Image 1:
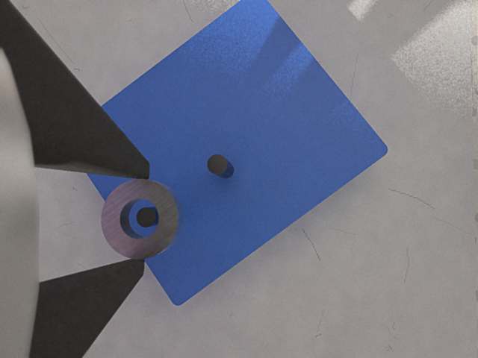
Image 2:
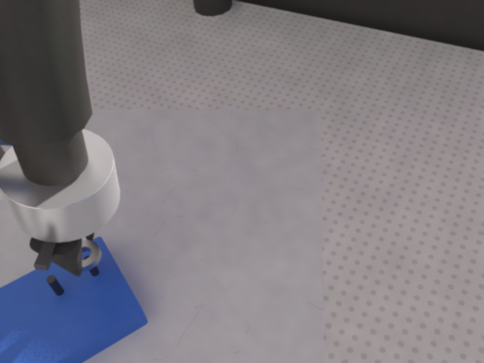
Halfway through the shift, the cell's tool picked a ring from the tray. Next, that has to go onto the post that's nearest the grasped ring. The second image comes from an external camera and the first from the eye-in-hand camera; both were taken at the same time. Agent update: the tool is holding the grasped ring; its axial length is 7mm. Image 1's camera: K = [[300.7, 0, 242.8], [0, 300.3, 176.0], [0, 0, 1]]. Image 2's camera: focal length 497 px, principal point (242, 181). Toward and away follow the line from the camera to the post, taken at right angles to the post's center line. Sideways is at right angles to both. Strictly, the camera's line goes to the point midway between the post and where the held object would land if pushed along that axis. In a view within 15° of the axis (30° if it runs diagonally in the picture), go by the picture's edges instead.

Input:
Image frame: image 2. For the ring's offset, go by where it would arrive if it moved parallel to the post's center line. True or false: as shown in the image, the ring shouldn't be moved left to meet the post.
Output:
True
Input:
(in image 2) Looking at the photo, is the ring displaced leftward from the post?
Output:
Yes
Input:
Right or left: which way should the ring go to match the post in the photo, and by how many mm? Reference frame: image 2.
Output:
Right, 1.1 mm
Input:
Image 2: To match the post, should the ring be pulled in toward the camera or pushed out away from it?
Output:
Pulled in
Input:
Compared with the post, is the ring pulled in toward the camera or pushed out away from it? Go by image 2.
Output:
Pushed out
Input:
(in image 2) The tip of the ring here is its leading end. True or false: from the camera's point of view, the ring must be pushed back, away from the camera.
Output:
False
